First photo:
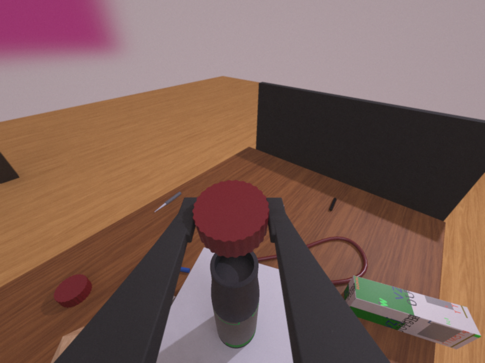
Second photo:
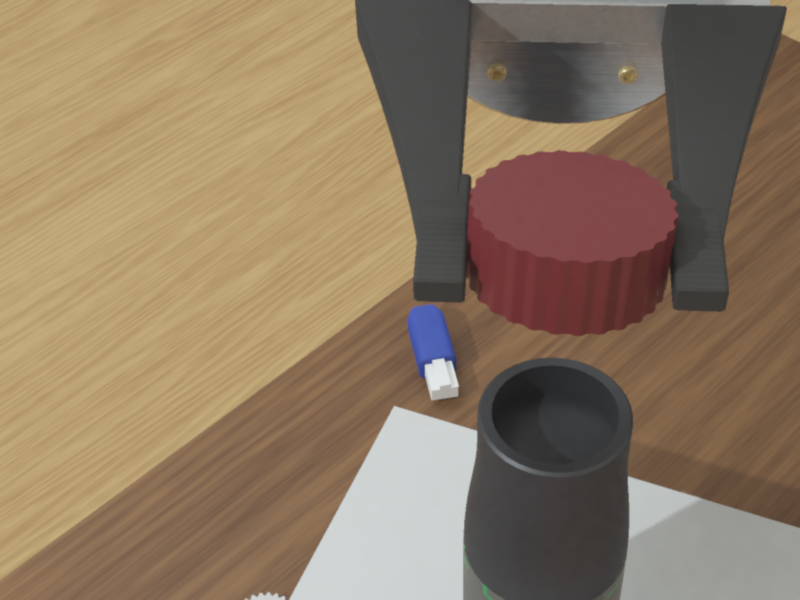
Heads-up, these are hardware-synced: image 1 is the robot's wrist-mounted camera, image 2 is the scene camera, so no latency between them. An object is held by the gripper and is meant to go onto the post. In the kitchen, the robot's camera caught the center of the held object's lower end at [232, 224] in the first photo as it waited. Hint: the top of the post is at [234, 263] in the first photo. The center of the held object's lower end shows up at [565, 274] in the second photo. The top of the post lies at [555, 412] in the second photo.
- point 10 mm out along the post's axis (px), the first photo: [234, 255]
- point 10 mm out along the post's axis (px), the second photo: [557, 385]
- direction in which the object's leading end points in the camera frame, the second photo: [-0.02, 0.80, 0.60]
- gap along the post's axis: 44.8 mm
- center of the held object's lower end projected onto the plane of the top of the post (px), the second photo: [554, 409]
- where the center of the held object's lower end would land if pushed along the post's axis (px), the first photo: [234, 264]

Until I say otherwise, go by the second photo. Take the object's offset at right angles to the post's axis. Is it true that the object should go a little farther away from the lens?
No

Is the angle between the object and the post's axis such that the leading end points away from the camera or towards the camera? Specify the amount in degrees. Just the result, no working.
towards, 9 deg

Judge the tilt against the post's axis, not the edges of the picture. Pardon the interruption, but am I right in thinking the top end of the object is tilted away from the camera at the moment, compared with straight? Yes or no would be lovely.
Yes

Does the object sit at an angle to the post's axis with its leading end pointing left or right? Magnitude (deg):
left, 1 deg

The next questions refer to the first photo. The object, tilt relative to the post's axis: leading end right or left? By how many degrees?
right, 3 deg

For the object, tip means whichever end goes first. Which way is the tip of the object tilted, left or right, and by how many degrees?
Right, 3 degrees

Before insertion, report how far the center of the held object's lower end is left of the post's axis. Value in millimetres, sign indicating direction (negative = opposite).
0.0
